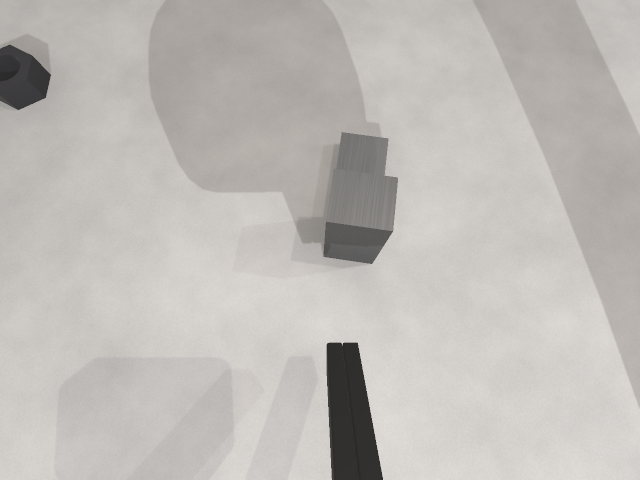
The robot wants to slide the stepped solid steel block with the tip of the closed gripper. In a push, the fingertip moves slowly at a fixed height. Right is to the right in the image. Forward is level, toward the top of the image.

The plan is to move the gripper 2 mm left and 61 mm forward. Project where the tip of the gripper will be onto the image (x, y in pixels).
(335, 213)

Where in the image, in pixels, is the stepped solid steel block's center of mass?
(356, 207)

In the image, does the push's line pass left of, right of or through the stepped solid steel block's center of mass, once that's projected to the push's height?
Left of it

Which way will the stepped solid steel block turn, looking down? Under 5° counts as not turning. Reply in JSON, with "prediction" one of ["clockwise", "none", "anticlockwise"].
{"prediction": "clockwise"}

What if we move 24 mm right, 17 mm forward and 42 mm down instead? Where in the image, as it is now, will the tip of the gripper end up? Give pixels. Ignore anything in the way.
(382, 322)

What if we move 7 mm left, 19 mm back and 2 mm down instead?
(325, 410)

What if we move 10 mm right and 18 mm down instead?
(361, 358)

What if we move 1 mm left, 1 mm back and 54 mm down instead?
(332, 359)

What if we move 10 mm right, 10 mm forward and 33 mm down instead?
(356, 336)

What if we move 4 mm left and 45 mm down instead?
(328, 357)

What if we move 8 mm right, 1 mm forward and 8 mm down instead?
(359, 357)

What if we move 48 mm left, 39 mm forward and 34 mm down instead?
(241, 277)
